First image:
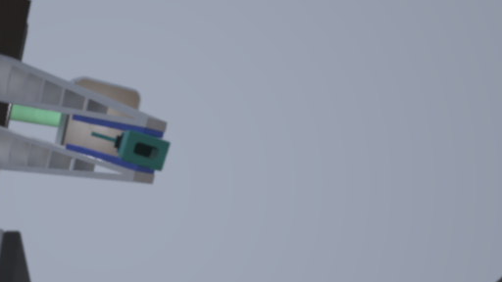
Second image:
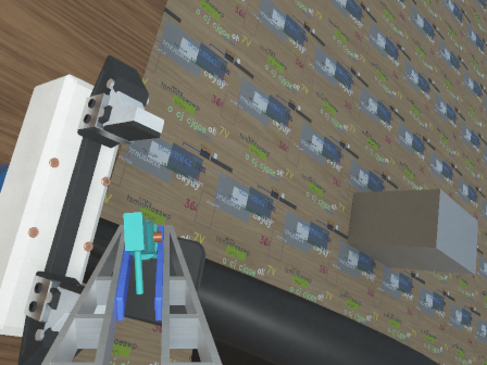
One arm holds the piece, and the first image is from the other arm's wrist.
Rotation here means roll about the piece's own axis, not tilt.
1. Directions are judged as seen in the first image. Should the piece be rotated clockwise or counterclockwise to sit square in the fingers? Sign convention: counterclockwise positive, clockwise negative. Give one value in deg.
4
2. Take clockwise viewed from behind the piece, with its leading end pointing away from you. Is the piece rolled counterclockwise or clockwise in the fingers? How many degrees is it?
4° counterclockwise
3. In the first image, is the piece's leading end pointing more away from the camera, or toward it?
Toward
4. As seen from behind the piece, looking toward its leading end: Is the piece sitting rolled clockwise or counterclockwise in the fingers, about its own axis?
Counterclockwise
